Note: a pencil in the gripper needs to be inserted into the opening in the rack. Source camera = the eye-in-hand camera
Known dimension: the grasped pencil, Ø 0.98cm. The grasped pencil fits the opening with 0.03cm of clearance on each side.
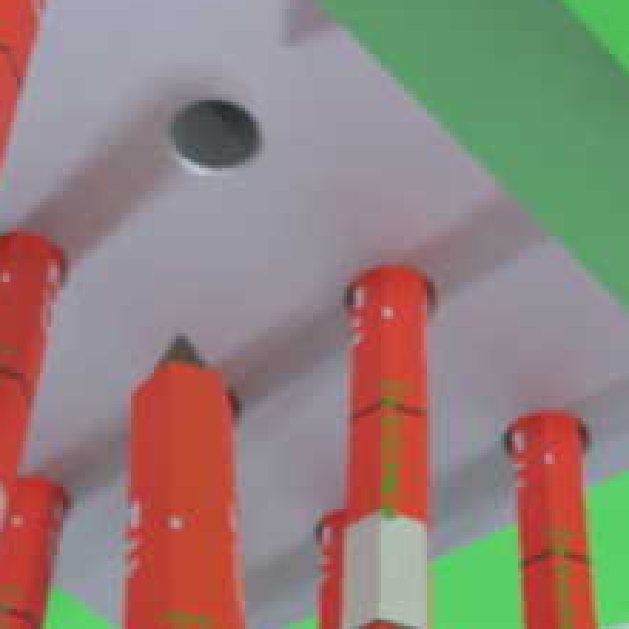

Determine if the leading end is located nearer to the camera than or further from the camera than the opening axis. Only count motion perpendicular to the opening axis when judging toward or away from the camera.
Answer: nearer
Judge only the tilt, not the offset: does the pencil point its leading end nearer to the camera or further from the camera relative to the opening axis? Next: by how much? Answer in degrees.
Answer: 16° further
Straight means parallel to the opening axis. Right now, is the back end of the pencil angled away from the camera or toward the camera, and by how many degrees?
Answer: Toward the camera, 16 degrees
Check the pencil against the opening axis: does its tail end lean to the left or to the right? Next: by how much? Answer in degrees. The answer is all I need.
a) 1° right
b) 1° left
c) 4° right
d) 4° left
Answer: c
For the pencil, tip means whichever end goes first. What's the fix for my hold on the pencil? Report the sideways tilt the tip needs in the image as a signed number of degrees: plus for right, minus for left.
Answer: 4°
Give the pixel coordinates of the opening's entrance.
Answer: (214, 138)
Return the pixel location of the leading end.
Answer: (181, 338)
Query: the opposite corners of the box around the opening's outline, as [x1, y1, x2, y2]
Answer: [170, 103, 258, 172]
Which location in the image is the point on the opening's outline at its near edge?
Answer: (219, 103)
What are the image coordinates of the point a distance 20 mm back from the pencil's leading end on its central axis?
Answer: (182, 447)
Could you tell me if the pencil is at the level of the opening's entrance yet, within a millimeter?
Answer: no
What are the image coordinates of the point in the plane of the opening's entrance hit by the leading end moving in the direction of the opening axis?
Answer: (212, 111)
